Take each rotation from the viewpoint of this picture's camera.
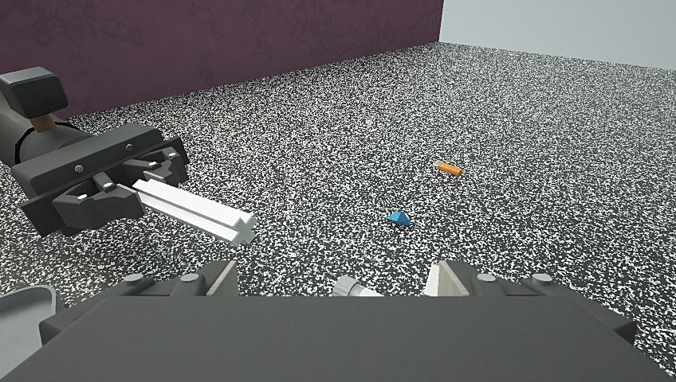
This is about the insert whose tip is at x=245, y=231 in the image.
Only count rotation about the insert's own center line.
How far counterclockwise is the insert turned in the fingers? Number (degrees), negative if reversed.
19
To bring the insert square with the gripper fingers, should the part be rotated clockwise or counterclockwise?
clockwise
